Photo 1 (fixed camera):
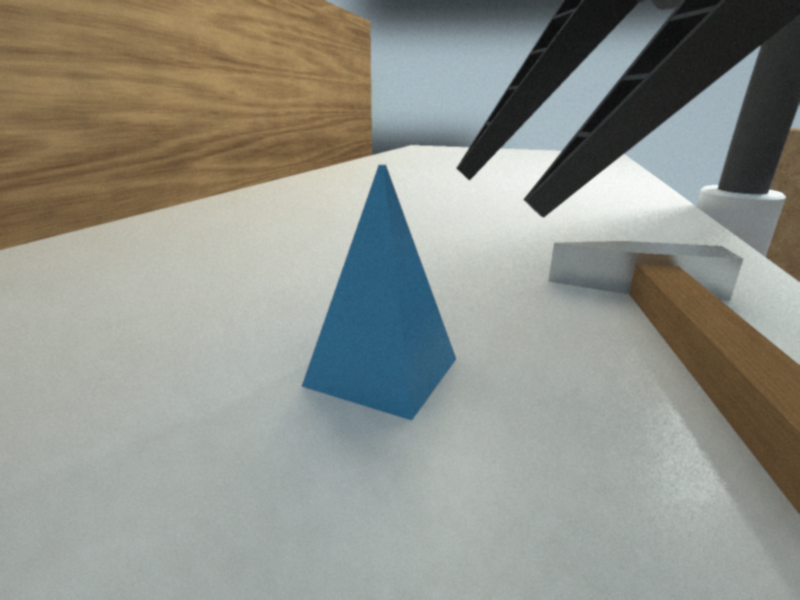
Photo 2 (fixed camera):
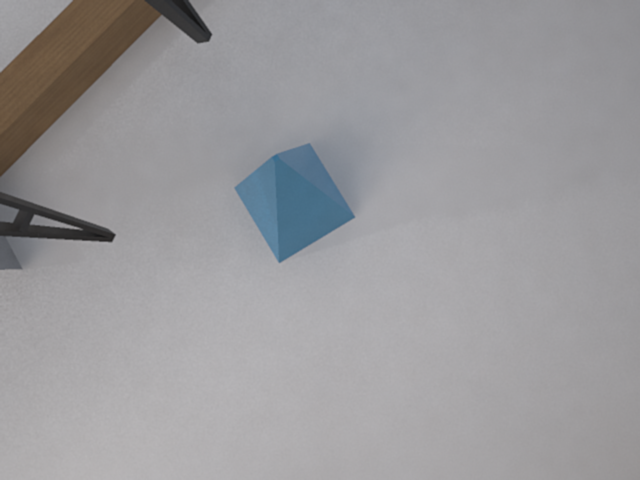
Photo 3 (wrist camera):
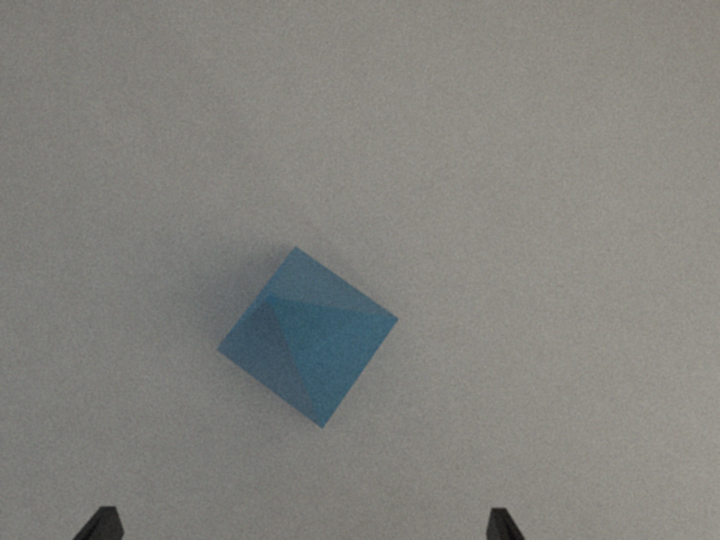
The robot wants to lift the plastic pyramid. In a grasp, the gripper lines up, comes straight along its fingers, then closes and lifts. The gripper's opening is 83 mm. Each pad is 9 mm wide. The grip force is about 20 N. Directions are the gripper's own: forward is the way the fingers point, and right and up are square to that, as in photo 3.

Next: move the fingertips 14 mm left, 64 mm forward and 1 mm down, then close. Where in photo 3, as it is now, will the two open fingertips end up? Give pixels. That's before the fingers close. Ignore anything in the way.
(160, 349) and (402, 351)

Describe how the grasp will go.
It slips out as the fingers close.

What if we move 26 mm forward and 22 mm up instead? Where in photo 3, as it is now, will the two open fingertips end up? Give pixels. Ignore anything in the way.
(145, 366) and (475, 368)

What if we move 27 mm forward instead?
(162, 429) and (464, 431)

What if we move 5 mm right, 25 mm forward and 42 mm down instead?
(200, 531) and (465, 532)

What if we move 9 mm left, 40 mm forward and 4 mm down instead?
(150, 405) and (424, 407)

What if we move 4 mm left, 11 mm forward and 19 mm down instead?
(138, 529) and (453, 530)

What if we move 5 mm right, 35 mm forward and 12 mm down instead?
(196, 438) and (471, 440)
